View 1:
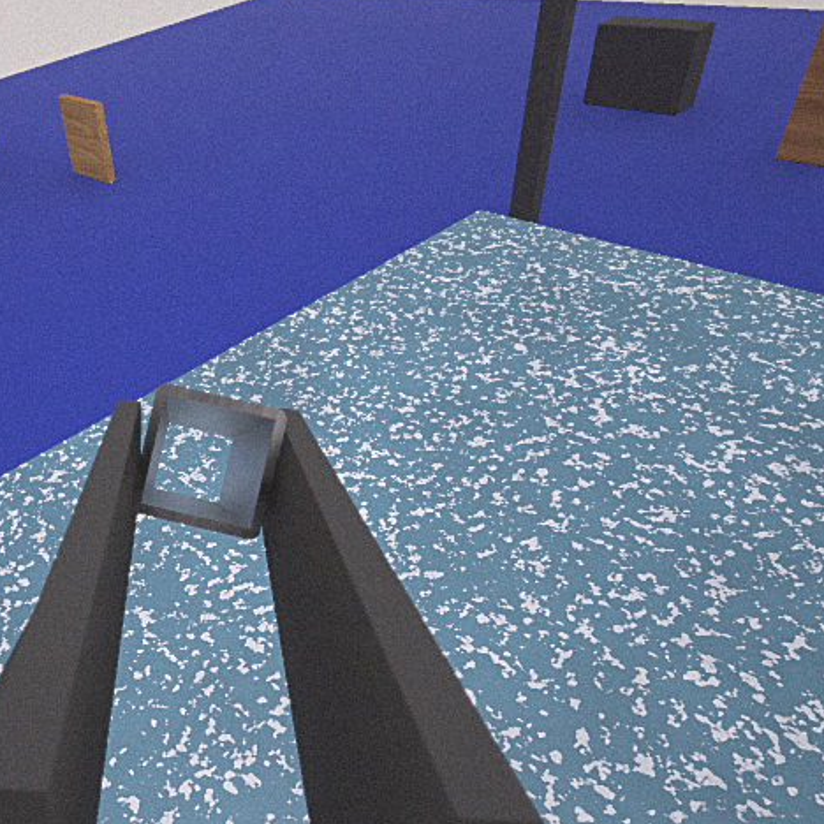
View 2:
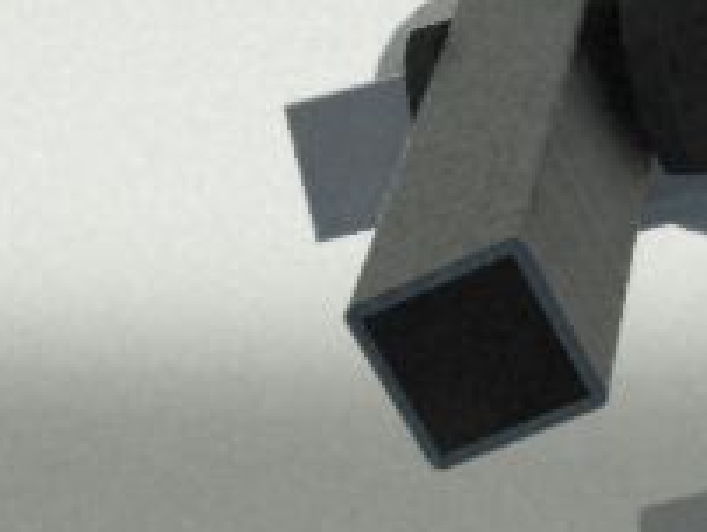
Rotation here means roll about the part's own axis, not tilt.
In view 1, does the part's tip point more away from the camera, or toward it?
Away

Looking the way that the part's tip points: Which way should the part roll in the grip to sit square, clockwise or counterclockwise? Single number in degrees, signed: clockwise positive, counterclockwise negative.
-10

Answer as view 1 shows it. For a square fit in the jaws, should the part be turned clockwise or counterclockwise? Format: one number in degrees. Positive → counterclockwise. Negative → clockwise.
10
